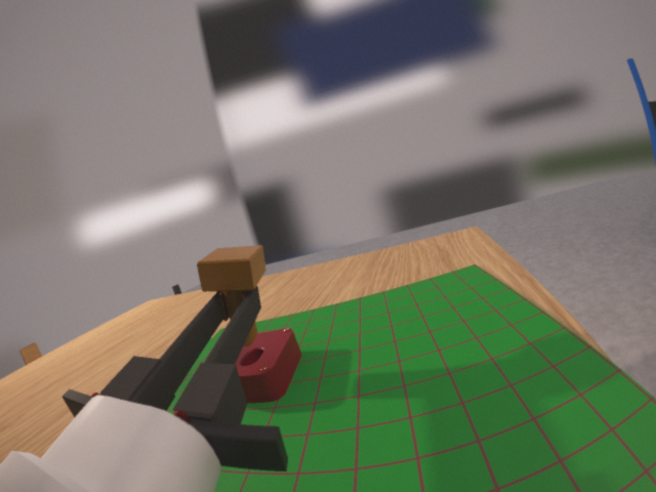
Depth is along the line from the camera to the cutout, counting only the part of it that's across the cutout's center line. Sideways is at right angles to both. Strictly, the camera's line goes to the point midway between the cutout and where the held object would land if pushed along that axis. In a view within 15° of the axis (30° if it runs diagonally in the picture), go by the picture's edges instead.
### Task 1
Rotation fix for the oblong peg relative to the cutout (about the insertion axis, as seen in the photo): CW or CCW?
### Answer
CW

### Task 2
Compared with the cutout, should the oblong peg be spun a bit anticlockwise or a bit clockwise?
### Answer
clockwise

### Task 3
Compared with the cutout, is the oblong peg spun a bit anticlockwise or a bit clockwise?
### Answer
anticlockwise

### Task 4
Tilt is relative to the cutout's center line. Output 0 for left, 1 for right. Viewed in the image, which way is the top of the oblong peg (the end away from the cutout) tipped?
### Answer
1

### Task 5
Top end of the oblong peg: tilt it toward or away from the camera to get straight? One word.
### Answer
away

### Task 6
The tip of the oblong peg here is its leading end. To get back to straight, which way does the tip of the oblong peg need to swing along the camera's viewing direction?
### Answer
Toward the camera

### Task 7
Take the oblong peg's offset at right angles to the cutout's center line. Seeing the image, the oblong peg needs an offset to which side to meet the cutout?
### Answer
The left

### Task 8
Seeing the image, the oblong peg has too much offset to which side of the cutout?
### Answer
The right

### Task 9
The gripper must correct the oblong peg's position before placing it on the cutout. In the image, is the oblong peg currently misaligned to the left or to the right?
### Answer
To the right
